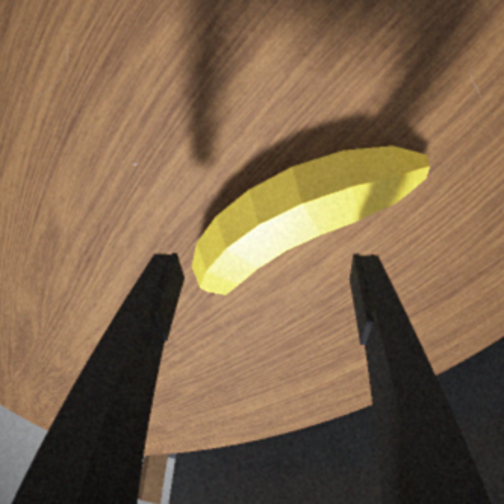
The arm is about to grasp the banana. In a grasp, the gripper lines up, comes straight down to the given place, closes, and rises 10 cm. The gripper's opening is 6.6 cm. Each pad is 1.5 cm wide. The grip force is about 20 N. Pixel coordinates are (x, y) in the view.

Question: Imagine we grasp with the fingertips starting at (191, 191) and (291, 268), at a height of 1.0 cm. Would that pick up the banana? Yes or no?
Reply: Yes
